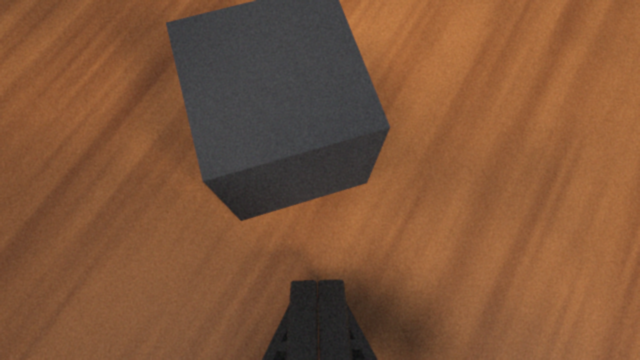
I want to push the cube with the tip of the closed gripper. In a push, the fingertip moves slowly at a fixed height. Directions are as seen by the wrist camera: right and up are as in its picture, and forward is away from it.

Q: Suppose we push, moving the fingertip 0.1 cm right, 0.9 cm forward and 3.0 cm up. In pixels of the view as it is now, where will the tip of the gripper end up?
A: [323, 173]

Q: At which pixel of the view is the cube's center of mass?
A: [281, 114]

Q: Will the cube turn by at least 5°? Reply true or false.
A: true

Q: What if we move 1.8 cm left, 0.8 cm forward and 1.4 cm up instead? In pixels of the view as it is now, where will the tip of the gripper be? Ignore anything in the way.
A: [245, 235]

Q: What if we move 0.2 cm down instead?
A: [317, 308]
